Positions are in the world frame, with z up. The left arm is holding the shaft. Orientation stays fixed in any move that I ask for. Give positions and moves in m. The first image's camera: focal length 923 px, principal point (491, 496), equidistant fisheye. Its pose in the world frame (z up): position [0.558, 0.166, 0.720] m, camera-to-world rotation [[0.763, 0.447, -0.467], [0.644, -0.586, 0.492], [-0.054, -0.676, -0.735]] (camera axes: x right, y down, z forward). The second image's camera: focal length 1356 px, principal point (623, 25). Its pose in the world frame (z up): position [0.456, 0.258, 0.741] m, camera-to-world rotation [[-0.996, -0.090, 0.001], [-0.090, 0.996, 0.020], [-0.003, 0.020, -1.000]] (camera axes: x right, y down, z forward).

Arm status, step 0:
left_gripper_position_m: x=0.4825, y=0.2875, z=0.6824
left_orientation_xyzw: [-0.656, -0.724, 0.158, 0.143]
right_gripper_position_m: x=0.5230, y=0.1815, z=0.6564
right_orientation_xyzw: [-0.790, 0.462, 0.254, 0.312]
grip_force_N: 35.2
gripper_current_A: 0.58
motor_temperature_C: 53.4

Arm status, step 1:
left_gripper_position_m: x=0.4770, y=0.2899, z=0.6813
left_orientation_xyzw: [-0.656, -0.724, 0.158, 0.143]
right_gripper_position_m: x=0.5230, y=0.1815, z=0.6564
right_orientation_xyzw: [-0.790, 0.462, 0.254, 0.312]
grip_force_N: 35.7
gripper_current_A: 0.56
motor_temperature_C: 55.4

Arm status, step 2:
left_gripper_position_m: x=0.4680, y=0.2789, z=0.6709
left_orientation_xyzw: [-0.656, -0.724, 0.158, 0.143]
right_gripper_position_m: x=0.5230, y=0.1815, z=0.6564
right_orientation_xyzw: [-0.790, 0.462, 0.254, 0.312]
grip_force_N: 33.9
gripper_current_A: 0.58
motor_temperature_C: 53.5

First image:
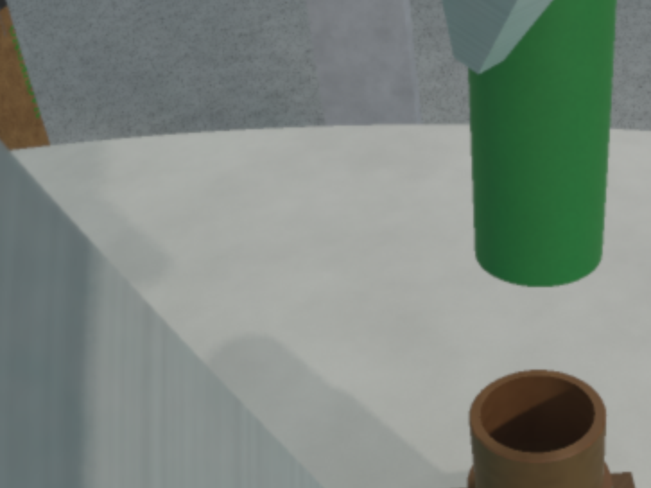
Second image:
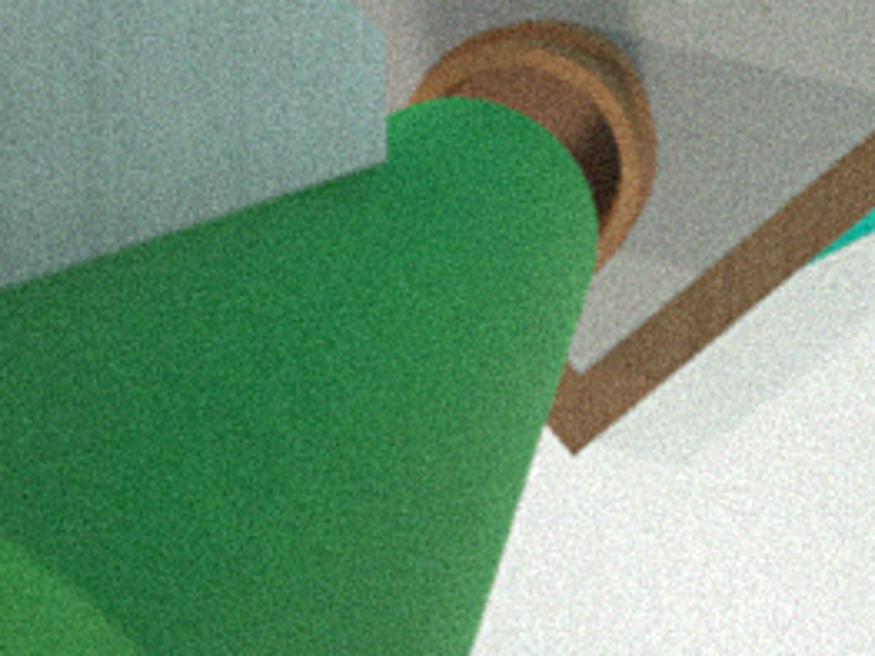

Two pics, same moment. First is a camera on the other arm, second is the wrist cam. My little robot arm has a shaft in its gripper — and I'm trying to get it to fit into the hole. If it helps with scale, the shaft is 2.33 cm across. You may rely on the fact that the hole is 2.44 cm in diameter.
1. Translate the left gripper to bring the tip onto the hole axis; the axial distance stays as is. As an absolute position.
x=0.4667, y=0.2788, z=0.6709

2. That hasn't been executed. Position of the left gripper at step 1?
x=0.4770, y=0.2899, z=0.6813

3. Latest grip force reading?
33.9 N
